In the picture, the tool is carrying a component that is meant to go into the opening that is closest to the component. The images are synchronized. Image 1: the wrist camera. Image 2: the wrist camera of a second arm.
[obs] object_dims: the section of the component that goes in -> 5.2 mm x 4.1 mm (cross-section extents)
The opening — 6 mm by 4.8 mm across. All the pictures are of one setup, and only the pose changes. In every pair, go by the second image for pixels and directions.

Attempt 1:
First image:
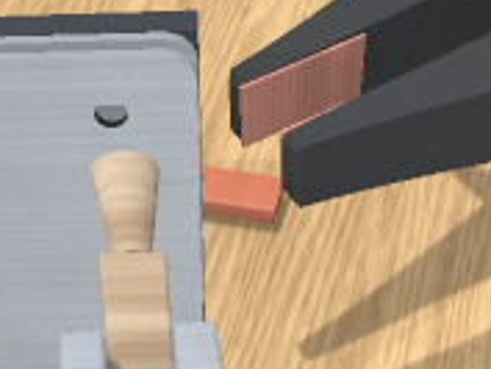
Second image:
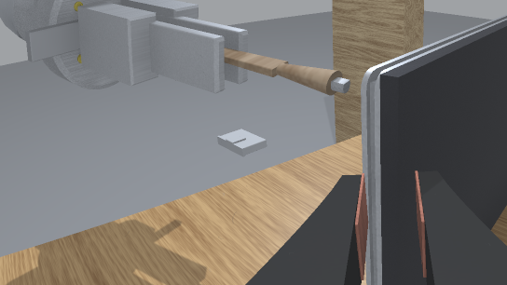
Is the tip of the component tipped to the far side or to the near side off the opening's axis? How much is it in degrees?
8 deg to the far side
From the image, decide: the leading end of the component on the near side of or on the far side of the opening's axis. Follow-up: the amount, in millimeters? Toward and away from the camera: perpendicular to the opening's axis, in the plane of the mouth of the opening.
3 mm to the near side
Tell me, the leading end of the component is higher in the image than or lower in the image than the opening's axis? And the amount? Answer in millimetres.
1 mm higher
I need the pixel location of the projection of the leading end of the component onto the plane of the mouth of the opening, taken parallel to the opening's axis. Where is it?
[381, 92]
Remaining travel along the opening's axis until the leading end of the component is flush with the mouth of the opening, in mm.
14 mm

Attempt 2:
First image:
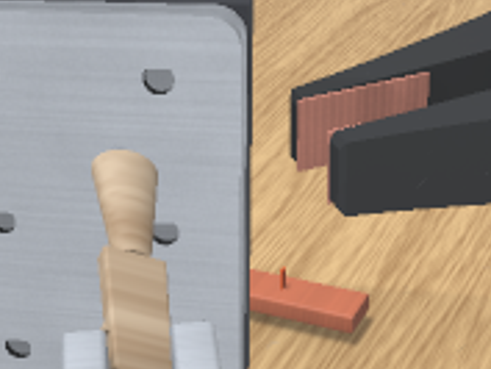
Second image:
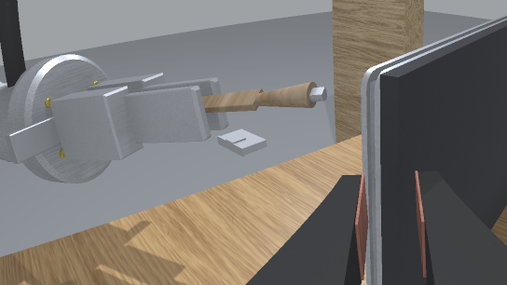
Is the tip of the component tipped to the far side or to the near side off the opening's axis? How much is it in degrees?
12 deg to the far side
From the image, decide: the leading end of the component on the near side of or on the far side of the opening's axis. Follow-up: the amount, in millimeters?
1 mm to the far side
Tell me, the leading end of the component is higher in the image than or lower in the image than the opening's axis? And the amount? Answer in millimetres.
3 mm lower
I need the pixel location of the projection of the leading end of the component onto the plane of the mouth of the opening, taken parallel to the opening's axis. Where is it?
[386, 105]
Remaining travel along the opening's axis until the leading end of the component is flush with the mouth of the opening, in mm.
26 mm

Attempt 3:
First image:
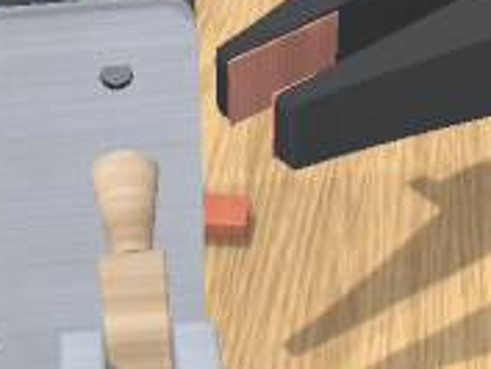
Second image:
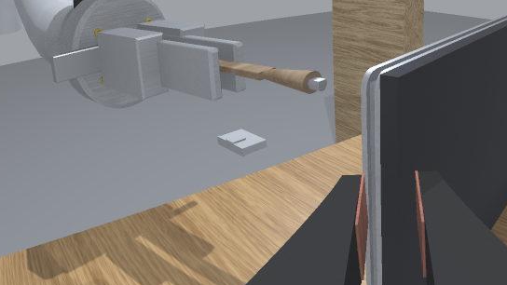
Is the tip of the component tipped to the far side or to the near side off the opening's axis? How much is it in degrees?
0 deg
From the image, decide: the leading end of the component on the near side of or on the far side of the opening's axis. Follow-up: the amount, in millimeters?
0 mm
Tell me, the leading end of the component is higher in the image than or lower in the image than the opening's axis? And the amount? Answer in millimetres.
0 mm
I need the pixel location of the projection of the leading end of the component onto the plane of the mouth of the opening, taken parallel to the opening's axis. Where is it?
[386, 95]
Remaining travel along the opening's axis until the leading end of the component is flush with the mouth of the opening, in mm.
26 mm
